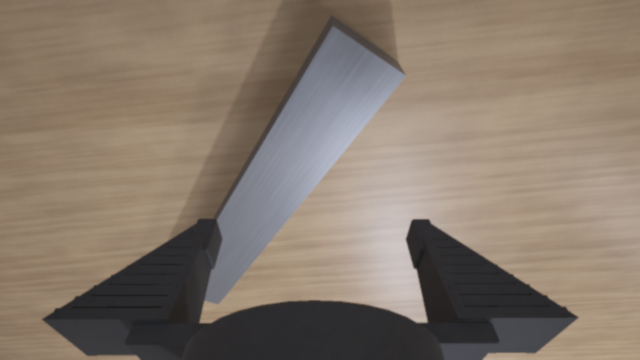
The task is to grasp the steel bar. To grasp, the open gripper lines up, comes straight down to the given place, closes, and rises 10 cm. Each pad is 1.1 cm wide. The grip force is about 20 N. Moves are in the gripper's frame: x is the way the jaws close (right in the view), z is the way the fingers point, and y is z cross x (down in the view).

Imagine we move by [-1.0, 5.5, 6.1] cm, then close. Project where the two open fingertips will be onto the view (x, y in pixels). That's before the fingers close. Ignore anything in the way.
[242, 212] and [358, 212]

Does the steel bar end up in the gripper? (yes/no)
no

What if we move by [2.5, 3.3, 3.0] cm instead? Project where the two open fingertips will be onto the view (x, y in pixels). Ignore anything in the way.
[288, 226] and [428, 226]

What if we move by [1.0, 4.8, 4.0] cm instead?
[265, 229] and [393, 229]

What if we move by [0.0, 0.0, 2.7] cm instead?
[233, 186] and [395, 187]

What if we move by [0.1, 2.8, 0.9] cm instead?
[238, 251] and [395, 251]

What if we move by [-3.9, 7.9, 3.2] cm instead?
[195, 269] and [315, 268]

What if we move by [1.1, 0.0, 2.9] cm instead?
[256, 183] and [417, 184]

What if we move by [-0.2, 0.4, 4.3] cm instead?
[237, 171] and [385, 172]
